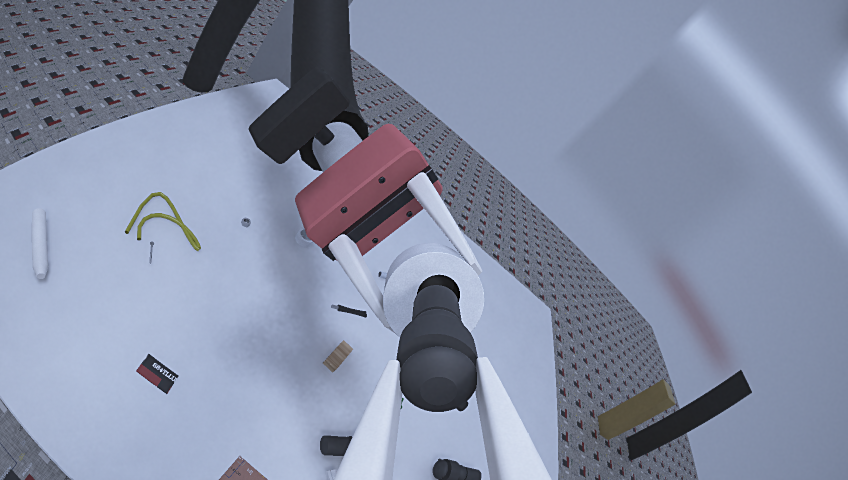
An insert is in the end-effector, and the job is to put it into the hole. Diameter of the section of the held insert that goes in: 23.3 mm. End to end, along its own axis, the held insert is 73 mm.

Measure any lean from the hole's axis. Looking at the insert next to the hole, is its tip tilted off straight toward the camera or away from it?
Its tip is tilted off toward the camera.
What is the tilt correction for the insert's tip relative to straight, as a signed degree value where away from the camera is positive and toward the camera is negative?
+5°
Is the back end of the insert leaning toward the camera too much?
No
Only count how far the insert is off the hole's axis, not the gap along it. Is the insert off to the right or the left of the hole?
It's off to the left.
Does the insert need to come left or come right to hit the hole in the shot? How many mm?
Right, 2.9 mm
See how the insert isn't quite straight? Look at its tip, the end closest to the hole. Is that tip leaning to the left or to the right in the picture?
Right
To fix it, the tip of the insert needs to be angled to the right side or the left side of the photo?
It needs to be angled to the left side.
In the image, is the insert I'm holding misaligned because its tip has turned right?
Yes
